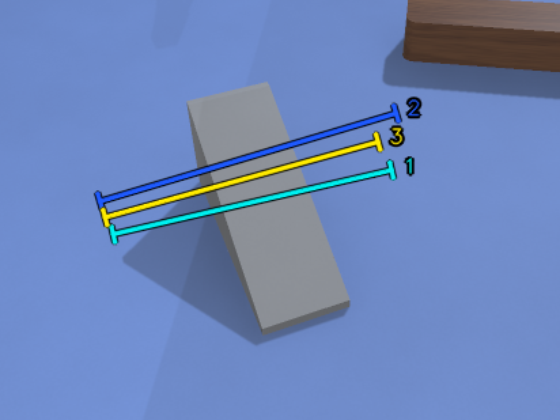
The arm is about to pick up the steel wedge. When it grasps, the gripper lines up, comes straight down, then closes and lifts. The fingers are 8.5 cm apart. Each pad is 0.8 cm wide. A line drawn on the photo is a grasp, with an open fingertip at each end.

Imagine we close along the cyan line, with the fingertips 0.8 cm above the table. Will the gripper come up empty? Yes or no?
No
